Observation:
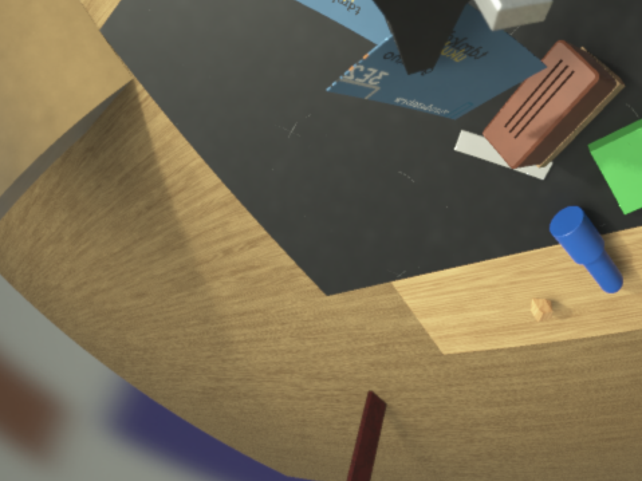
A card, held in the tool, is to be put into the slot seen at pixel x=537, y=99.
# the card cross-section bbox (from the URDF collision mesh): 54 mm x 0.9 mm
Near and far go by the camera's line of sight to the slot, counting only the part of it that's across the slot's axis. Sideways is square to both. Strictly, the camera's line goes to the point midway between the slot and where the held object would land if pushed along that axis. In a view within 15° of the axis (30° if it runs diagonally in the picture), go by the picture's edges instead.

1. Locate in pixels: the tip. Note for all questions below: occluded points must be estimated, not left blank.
(499, 93)

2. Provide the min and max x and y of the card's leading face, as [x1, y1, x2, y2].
[456, 67, 545, 118]

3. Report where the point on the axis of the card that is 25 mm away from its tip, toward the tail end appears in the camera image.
(475, 81)

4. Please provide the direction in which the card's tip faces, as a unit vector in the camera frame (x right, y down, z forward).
[0.57, -0.19, 0.80]

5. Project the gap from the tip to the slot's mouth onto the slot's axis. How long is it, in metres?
0.0435 m

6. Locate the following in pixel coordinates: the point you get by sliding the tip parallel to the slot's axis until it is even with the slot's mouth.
(539, 98)

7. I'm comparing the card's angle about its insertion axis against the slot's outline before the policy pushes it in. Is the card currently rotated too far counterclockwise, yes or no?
No.

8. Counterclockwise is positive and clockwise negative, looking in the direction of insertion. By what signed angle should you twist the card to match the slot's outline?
+17°

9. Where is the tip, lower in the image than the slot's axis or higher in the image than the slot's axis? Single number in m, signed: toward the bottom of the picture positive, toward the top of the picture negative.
-0.0011

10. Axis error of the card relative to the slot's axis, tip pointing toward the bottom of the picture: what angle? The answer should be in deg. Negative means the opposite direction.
9

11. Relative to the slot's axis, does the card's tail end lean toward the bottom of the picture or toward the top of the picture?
up

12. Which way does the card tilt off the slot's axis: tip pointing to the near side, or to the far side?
far side

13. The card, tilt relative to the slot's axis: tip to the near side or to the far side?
far side
